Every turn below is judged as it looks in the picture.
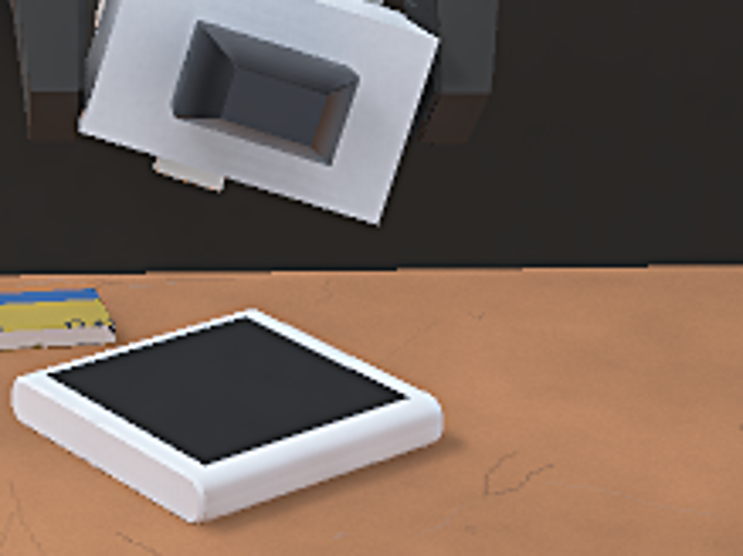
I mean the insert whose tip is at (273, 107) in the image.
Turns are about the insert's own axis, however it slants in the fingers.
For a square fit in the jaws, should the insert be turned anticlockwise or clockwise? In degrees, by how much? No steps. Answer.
Anticlockwise, 17 deg
